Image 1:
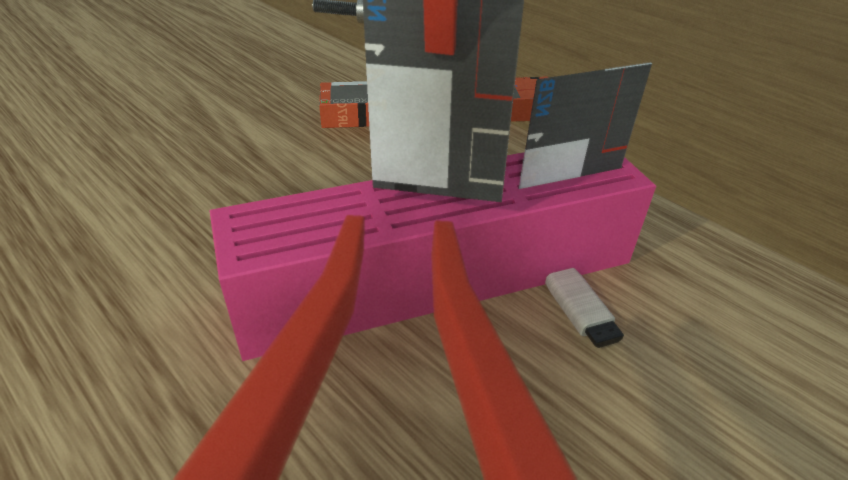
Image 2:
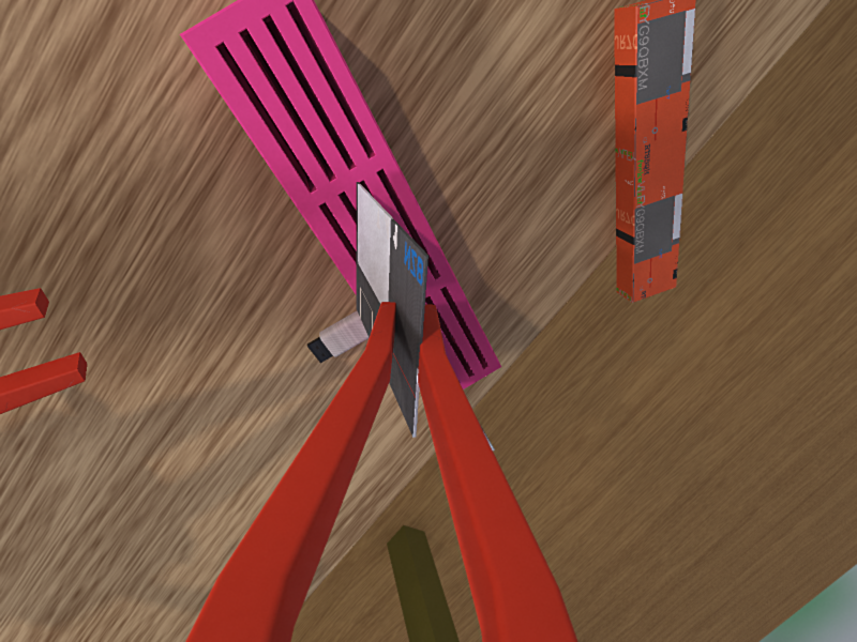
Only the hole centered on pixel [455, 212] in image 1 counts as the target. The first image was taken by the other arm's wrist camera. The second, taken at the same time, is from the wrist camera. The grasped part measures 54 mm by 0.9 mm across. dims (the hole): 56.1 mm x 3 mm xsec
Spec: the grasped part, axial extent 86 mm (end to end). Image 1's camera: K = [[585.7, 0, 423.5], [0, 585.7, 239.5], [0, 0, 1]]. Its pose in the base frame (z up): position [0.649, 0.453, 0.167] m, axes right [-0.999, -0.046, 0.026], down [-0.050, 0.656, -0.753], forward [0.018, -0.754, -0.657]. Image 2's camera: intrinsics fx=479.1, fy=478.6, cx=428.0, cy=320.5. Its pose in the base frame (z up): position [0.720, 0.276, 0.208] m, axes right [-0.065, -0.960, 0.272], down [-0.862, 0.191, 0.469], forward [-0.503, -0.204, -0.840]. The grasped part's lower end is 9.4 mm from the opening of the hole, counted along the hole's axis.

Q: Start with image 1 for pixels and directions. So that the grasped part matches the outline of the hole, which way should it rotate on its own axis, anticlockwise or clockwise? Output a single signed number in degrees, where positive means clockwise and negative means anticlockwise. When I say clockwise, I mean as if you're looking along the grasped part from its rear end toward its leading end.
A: -31

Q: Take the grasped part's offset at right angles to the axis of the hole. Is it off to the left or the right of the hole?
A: left

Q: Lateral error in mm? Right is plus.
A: -8 mm

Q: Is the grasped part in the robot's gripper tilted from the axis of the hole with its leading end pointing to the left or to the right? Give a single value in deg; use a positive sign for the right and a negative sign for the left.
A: 1

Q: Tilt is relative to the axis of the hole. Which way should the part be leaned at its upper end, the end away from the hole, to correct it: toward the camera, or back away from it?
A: Toward the camera
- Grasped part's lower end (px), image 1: x=436, y=194
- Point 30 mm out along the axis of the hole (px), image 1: x=459, y=152
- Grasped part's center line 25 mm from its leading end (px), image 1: x=437, y=141
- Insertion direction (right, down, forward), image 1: [-0.03, 0.75, 0.66]
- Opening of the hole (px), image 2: x=357, y=259
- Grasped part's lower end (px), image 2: x=357, y=249
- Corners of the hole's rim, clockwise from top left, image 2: x=318, y=206, x=325, y=202, x=390, y=305, x=385, y=309
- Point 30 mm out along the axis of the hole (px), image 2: x=369, y=288
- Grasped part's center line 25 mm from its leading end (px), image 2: x=370, y=271
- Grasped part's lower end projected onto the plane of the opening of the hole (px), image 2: x=353, y=241
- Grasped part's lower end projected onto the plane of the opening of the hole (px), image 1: x=435, y=212

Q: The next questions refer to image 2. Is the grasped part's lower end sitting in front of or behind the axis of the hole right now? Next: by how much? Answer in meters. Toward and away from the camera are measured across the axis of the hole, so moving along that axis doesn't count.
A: 0.008 m in front

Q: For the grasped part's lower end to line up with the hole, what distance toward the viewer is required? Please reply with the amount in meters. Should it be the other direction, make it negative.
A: -0.008

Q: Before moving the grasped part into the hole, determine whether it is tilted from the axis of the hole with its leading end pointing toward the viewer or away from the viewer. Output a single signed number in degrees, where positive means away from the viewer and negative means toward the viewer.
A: 0
